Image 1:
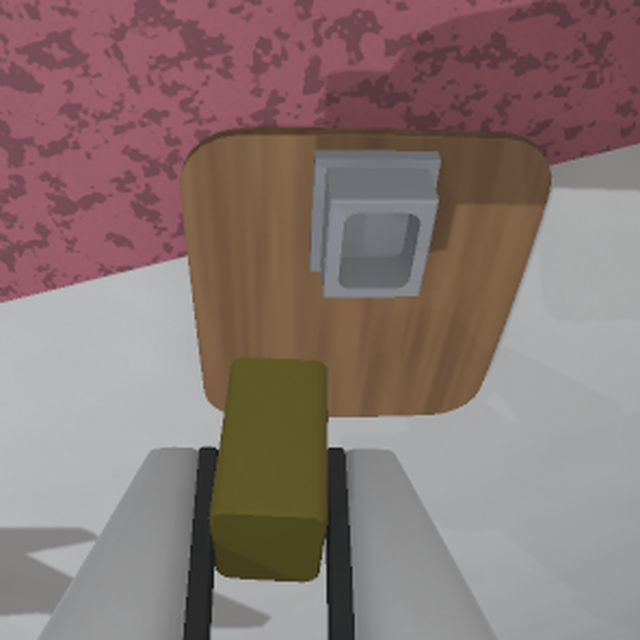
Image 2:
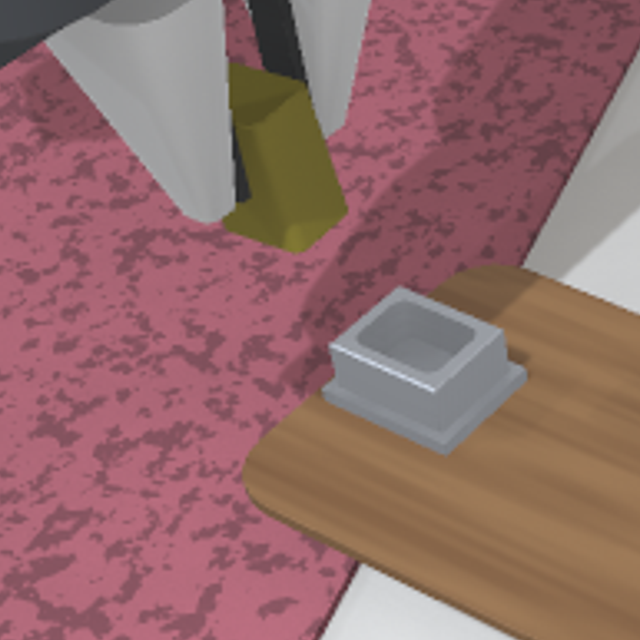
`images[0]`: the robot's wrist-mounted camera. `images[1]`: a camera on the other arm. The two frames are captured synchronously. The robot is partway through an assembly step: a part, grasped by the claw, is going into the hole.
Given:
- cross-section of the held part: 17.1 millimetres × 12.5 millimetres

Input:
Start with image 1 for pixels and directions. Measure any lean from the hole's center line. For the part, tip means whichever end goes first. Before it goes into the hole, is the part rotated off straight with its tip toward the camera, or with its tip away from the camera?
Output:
It's rotated with its tip away from the camera.

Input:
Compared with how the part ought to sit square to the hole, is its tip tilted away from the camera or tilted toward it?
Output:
Away from the camera

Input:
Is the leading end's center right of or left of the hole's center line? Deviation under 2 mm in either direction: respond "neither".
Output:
left

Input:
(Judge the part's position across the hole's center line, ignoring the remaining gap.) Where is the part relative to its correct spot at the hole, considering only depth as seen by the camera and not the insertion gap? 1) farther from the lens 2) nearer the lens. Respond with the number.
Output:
2

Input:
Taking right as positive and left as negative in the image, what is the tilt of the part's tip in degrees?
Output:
2°

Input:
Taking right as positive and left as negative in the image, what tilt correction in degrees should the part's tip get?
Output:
-2°
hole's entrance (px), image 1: [378, 253]
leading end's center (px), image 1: [278, 400]
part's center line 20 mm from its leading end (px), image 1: [269, 529]
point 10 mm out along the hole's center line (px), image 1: [385, 293]
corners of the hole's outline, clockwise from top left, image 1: [344, 213], [422, 213], [407, 288], [337, 288]
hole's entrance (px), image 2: [416, 335]
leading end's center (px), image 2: [287, 220]
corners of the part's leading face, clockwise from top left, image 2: [220, 230], [274, 184], [354, 210], [301, 257]
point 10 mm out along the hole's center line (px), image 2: [407, 289]
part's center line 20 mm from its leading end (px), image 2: [246, 110]
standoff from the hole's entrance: 34.4 mm
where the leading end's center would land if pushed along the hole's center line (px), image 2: [327, 388]
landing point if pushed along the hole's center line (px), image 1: [277, 235]

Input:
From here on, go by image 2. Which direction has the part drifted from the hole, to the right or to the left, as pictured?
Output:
It has drifted to the left.

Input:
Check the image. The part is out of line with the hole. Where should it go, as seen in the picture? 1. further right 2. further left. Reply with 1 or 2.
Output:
1
